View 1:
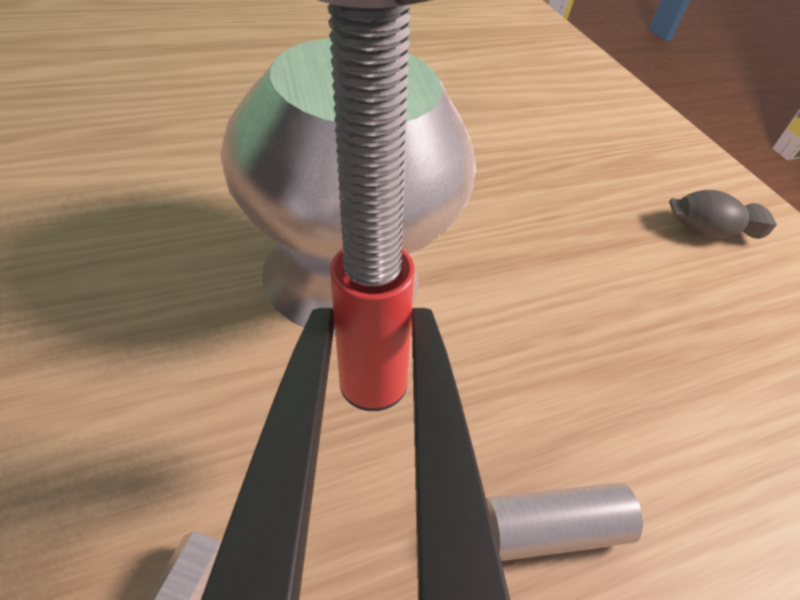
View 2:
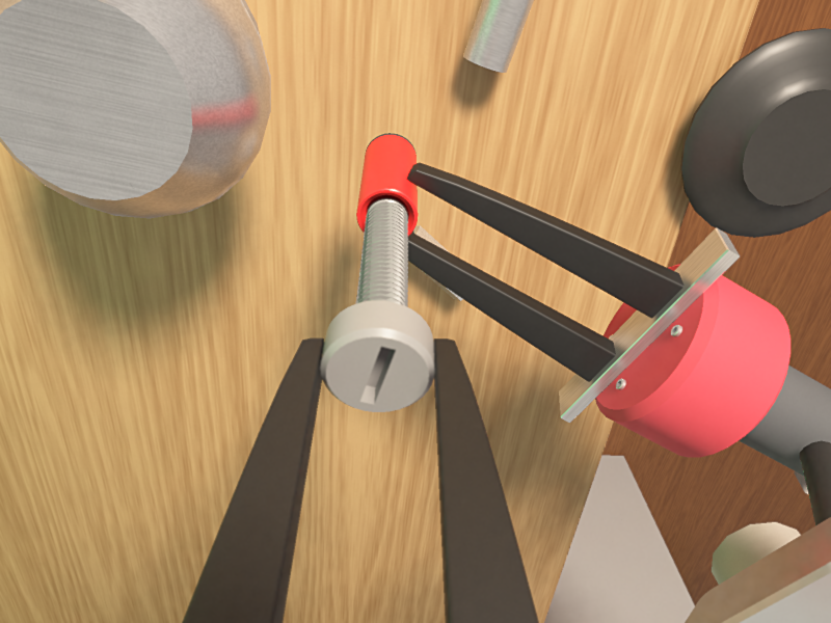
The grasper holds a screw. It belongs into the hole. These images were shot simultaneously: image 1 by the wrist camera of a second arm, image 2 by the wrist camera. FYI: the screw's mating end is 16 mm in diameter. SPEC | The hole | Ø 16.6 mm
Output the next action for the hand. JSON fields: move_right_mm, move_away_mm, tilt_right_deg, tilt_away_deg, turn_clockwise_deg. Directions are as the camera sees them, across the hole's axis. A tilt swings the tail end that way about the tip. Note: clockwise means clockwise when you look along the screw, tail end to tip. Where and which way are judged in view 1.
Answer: {"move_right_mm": 0.0, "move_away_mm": 0.0, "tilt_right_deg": 0, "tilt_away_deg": 0, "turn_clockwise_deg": 0}
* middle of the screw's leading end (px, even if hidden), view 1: (372, 266)
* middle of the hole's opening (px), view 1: (372, 267)
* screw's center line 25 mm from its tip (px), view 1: (371, 192)
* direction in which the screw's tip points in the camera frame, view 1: [-0.03, 0.67, 0.74]
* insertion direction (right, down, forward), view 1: [-0.03, 0.67, 0.74]
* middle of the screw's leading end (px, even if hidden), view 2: (387, 217)
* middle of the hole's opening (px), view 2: (387, 217)
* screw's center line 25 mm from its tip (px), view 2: (385, 252)
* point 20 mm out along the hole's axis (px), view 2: (385, 244)
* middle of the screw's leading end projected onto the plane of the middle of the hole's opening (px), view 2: (387, 217)
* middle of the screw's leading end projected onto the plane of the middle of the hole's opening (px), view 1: (372, 267)
